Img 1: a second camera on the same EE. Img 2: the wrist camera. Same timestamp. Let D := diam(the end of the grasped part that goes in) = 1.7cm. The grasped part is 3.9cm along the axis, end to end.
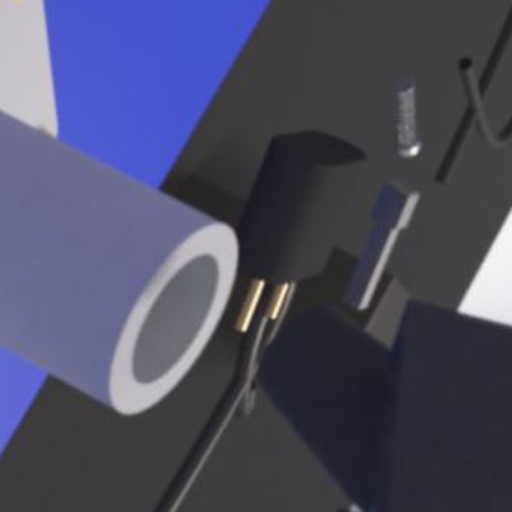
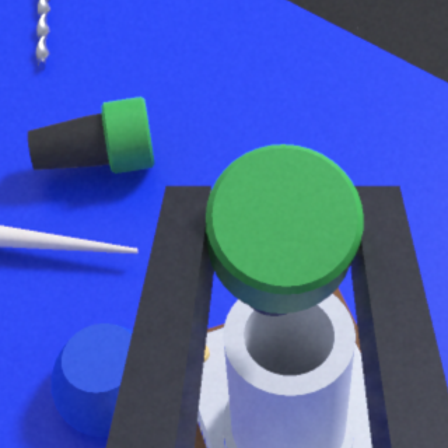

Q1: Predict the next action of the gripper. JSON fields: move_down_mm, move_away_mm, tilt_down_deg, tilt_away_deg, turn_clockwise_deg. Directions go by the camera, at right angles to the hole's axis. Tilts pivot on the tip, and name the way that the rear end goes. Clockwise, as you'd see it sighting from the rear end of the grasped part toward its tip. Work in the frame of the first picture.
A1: {"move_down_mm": 3.7, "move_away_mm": 0.0, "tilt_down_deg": -14, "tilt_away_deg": 13, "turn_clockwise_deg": 0}
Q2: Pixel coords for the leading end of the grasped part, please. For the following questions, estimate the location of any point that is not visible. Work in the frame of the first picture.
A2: (299, 349)
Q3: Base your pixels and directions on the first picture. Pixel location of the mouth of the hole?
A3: (176, 319)
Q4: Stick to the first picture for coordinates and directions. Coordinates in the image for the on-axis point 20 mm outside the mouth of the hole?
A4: (315, 392)
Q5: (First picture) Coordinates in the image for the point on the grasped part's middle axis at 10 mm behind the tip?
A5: (352, 400)
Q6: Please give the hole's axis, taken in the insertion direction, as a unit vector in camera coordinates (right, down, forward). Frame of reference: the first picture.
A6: [-0.88, -0.43, 0.20]
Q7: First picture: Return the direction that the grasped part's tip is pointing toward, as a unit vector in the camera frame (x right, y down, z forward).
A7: [-0.70, -0.56, 0.44]
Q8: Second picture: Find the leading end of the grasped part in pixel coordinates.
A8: (273, 281)
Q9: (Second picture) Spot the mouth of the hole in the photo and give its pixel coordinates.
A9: (289, 334)
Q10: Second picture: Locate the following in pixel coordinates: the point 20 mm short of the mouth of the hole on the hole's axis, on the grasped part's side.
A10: (289, 278)
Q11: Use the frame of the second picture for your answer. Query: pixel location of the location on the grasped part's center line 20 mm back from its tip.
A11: (278, 251)
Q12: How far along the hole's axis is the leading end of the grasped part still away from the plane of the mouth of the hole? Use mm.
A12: 16 mm
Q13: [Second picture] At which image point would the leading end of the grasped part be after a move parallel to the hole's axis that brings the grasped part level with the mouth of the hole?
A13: (274, 324)
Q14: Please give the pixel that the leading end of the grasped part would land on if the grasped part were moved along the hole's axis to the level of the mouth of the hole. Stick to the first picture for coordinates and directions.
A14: (191, 292)
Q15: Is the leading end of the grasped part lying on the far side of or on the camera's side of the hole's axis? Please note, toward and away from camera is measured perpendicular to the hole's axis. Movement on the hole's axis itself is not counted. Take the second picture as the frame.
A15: Far side
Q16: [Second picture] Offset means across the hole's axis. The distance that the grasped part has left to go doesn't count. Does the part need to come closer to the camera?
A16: Yes.
